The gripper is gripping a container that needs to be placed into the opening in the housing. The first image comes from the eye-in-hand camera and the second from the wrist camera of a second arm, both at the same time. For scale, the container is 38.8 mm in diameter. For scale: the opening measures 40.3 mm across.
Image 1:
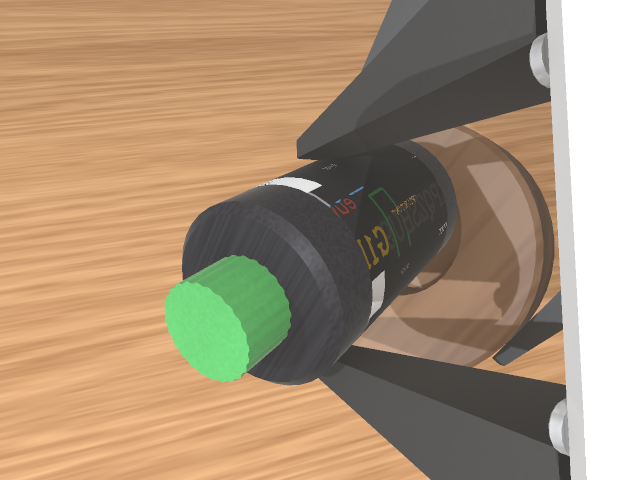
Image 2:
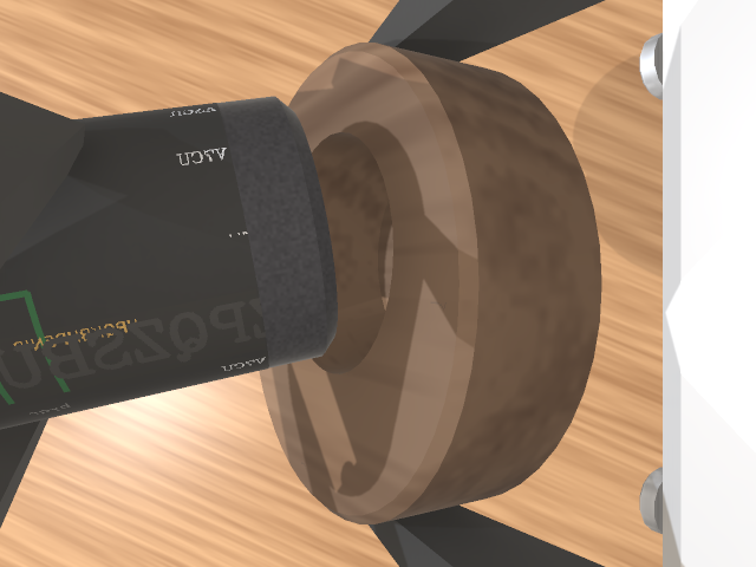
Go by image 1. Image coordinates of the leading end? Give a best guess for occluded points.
(393, 201)
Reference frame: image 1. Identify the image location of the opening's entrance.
(395, 229)
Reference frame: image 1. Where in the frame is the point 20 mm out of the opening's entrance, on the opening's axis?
(366, 229)
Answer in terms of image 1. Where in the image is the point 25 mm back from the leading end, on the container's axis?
(352, 229)
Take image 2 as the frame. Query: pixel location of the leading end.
(307, 227)
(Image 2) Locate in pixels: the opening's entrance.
(330, 254)
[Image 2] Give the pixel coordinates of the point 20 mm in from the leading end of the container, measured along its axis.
(171, 251)
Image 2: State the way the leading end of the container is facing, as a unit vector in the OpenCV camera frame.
[0.95, -0.19, 0.24]
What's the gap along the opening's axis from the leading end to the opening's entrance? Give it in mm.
7.6 mm
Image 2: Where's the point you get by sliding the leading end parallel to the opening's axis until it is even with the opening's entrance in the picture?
(352, 229)
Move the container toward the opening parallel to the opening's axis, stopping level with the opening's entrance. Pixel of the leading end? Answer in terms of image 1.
(403, 202)
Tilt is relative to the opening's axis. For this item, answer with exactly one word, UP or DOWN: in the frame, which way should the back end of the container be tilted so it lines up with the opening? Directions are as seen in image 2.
UP
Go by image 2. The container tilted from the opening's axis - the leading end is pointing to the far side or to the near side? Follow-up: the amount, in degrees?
near side, 15°
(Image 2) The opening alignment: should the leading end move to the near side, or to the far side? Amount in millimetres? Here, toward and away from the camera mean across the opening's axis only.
far side, 7.5 mm
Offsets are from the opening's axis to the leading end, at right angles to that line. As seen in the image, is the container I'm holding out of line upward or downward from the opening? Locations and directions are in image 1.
upward
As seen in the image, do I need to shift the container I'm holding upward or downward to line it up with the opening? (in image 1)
downward
